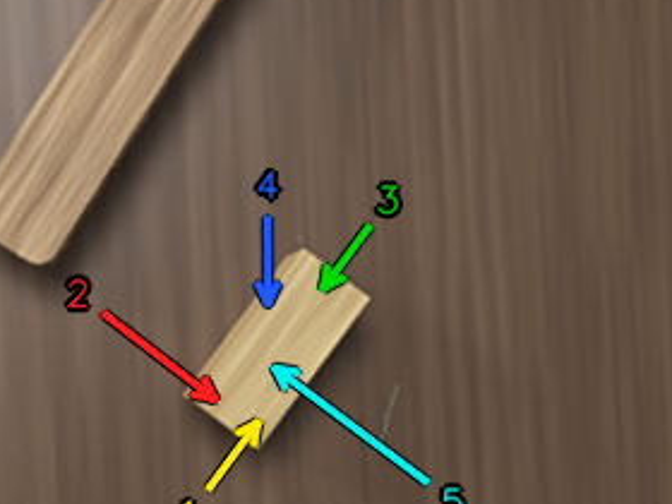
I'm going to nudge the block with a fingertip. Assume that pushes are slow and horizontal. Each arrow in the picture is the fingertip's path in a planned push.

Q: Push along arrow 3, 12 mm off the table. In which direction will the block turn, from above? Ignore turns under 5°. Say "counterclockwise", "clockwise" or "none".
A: none
